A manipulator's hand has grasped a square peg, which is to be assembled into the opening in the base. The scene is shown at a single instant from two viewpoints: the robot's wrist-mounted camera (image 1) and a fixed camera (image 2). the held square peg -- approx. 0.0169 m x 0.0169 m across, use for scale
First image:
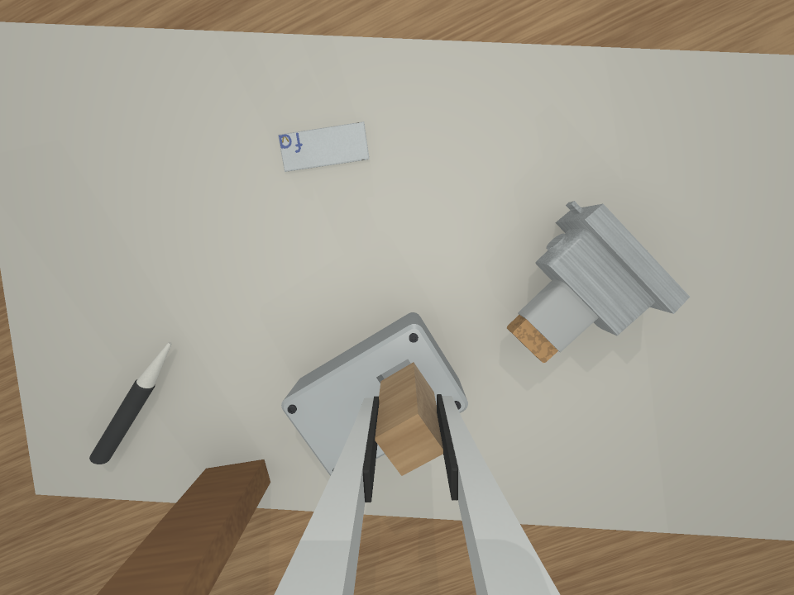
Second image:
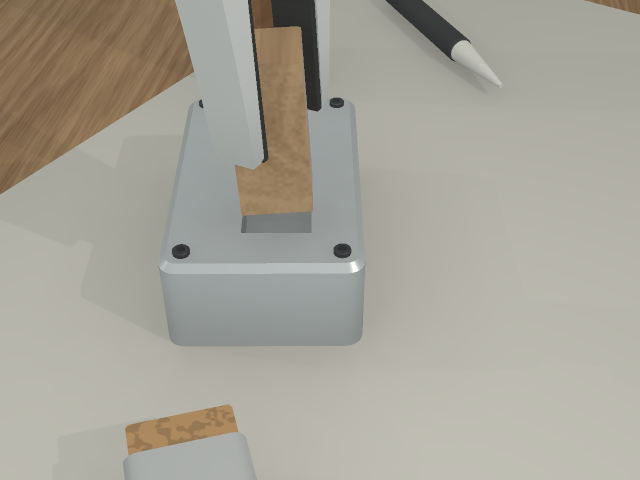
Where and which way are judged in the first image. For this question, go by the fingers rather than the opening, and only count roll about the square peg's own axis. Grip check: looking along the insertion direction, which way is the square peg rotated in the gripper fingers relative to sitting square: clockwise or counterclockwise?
Counterclockwise
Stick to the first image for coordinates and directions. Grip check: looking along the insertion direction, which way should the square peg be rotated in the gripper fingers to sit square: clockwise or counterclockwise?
Clockwise
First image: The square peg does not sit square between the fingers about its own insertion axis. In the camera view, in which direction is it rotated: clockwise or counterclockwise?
Counterclockwise
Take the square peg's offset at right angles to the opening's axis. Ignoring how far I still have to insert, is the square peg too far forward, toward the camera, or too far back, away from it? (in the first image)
It's too far forward.
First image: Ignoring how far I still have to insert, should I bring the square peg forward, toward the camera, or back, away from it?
I should bring it back.
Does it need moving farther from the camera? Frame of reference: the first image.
Yes.
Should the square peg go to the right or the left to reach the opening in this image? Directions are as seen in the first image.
The left
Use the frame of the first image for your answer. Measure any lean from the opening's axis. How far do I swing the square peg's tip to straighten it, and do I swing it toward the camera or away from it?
4°, away from the camera
